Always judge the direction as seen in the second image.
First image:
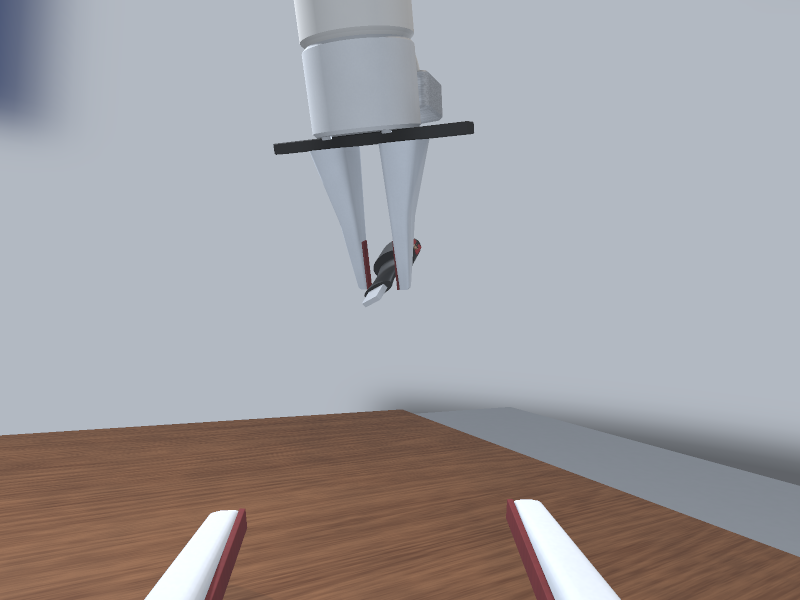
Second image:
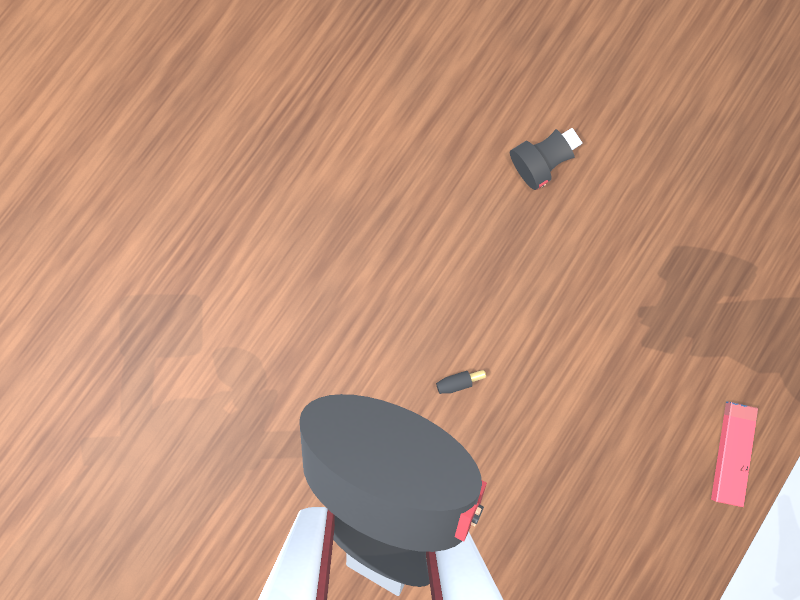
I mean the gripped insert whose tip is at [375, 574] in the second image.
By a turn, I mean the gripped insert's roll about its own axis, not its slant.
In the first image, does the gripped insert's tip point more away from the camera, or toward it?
Toward
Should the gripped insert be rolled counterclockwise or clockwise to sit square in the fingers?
Counterclockwise
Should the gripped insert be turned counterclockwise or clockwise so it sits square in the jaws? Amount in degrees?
30.5° counterclockwise
